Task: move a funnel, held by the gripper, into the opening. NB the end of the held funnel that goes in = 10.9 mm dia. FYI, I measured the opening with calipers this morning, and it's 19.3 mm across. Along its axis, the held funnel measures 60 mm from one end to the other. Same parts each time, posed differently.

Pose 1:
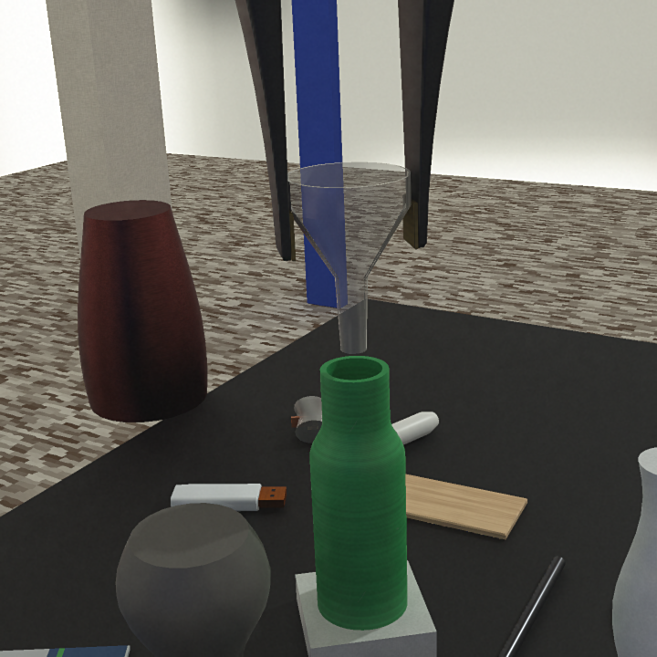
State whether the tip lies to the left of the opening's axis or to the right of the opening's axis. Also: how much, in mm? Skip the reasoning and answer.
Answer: 0.0 mm
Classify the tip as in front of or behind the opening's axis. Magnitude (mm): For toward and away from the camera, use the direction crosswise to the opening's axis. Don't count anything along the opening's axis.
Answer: 0.0 mm
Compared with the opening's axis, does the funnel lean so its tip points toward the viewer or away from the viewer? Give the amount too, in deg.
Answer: 0.0°
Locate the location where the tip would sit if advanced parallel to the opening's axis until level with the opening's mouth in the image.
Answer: [354, 368]
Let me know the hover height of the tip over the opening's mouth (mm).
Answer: 7.2 mm

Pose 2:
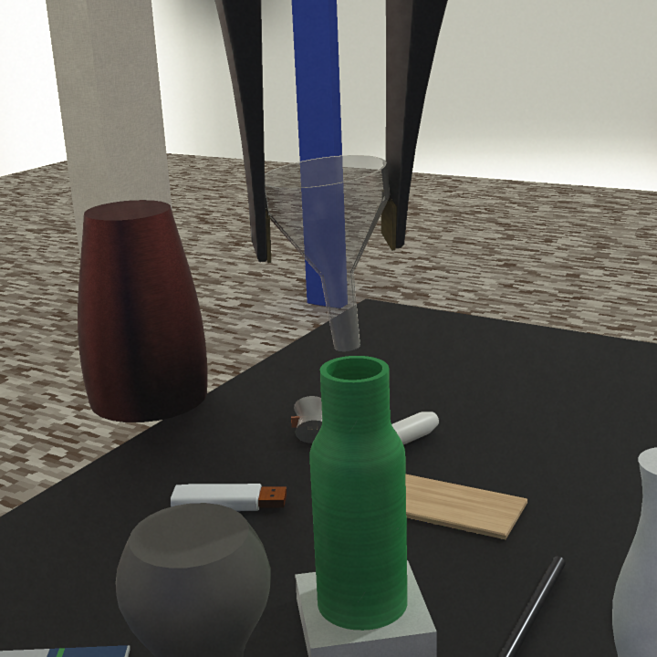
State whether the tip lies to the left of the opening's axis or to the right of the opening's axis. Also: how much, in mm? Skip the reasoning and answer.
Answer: Left, 2.1 mm
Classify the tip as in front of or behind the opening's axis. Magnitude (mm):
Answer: In front, 4.0 mm
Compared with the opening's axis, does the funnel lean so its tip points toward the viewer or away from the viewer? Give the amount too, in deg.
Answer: Away, 1.4°
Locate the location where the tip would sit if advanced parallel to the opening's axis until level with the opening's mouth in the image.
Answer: [348, 373]
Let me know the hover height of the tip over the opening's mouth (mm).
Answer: 10.0 mm

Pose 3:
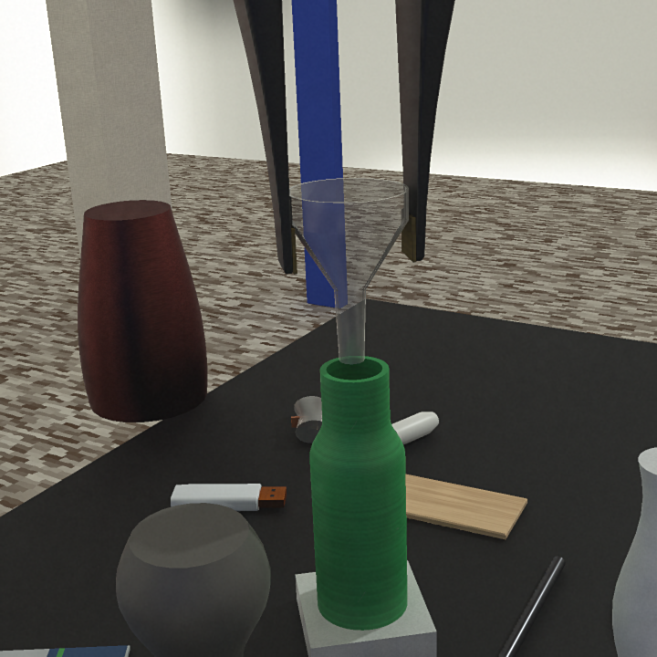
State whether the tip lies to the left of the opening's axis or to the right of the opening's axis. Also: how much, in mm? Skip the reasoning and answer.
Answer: Left, 0.8 mm
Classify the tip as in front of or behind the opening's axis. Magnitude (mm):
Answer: Behind, 7.0 mm
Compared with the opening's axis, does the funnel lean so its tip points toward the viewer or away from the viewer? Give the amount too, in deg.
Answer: Toward, 0.9°
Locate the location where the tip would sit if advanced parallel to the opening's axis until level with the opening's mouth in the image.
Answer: [351, 361]
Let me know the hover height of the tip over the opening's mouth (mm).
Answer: 0.5 mm

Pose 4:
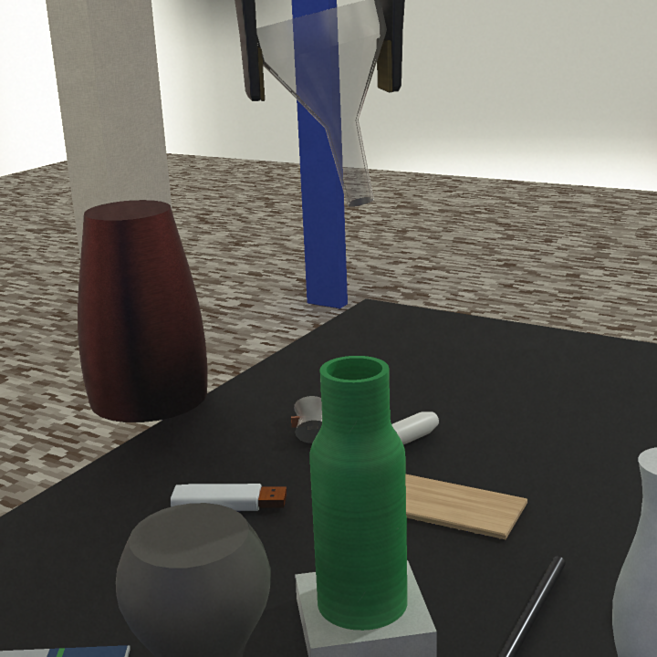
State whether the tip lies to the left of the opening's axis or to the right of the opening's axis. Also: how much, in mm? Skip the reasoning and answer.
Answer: Right, 3.9 mm
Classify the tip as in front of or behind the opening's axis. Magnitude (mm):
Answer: Behind, 0.8 mm
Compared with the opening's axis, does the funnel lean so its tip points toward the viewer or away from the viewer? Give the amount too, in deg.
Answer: Toward, 2.1°
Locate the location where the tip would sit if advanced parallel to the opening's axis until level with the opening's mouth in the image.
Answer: [365, 367]
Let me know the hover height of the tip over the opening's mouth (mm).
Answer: 57.7 mm
